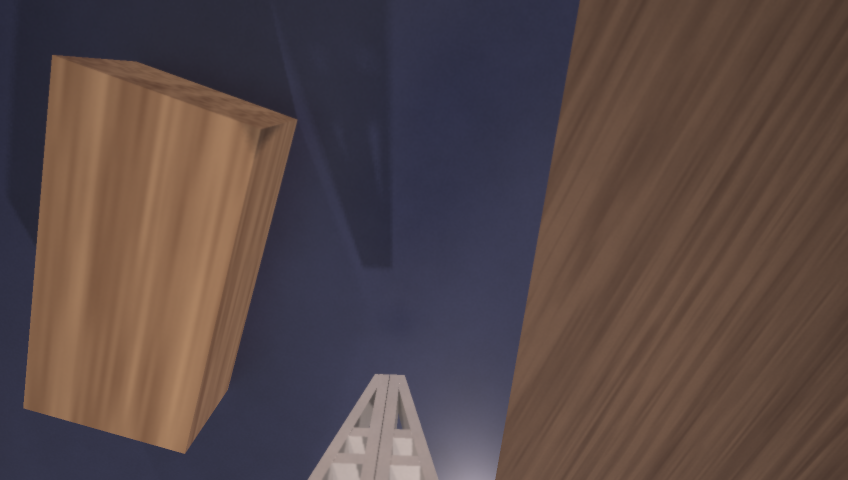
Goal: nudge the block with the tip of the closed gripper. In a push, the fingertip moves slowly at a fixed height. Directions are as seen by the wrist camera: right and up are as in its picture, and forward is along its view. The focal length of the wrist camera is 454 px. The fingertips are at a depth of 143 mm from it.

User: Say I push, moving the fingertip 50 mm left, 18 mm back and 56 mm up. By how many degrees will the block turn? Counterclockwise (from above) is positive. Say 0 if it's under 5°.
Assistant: 22

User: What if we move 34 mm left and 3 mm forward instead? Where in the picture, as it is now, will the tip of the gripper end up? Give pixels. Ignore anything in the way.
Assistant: [284, 383]
